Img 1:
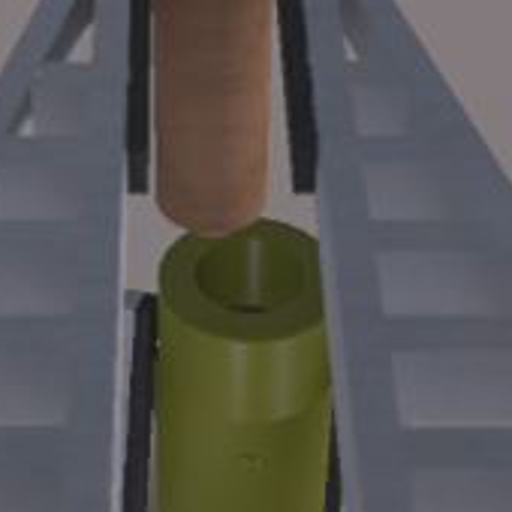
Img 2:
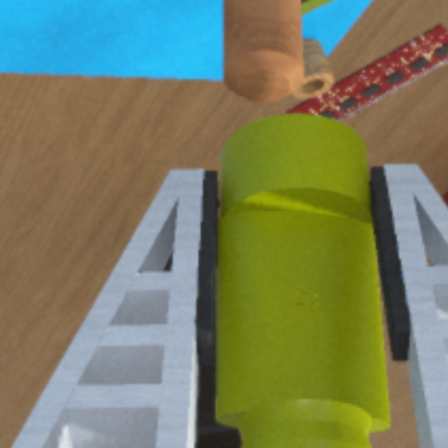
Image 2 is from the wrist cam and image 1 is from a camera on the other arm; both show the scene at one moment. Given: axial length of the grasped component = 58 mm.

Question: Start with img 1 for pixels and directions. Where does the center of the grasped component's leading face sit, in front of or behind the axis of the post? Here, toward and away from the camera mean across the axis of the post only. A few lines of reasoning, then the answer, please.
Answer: Img 1: leading end at (249, 274), post at (210, 212)
Img 2: leading end at (293, 154), post at (263, 87)
Let g be the gap along the axis, d the offset away from img 1's camera, and s the offset to the right in img 1
s ≈ 4.2 mm
In img 1 it looks 6.5 mm out along the axis: 0.77 g - 0.63 d + 0.01 s = 6.5
In img 2 it looks 9.3 mm out along the axis: 0.8 g + 0.59 d + 0.09 s = 9.3
Solving: g = 9.8 mm, d = 1.8 mm
So: behind
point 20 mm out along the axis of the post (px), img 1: (209, 356)
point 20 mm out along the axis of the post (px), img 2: (266, 210)
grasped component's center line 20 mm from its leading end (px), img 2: (298, 286)
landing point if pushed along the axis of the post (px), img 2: (291, 96)
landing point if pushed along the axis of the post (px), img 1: (251, 202)
